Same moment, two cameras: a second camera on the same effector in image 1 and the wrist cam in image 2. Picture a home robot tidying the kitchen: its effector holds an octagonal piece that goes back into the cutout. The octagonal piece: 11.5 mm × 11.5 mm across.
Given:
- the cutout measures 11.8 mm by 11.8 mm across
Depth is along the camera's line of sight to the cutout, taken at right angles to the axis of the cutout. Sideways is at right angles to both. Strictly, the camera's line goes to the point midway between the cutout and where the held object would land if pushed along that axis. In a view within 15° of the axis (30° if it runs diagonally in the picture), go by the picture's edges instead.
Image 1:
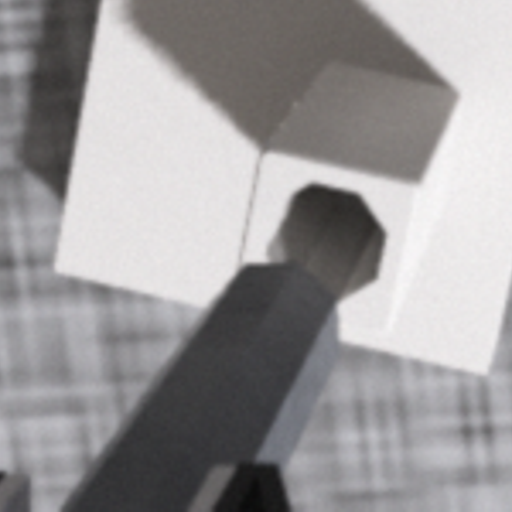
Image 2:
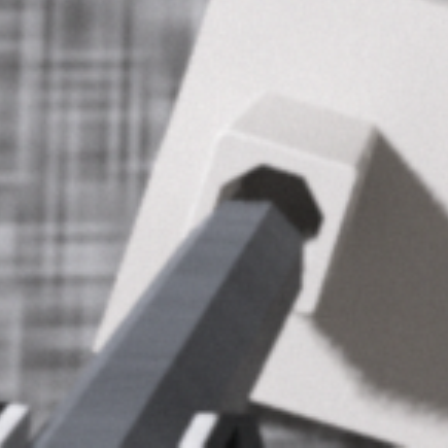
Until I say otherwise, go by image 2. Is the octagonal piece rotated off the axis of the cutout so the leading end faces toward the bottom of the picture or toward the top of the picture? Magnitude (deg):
up, 6°
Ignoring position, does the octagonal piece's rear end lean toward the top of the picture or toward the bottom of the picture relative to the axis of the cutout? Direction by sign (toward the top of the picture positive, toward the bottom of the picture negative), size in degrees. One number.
-6
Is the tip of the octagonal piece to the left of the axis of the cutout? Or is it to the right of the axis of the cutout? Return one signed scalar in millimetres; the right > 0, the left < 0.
0.6
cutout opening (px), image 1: (324, 242)
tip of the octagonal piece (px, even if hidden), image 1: (275, 325)
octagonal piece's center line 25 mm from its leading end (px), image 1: (187, 474)
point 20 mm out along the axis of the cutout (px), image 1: (261, 354)
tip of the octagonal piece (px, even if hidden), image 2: (246, 258)
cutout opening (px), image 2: (265, 223)
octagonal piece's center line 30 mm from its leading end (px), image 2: (146, 422)
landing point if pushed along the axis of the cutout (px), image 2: (271, 218)
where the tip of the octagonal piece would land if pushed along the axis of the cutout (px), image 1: (319, 247)
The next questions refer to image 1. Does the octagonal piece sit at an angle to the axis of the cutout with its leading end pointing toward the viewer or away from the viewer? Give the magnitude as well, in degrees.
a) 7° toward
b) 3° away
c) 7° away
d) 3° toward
c
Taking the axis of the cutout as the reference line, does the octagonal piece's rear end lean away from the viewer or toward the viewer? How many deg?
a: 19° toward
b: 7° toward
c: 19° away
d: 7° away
b
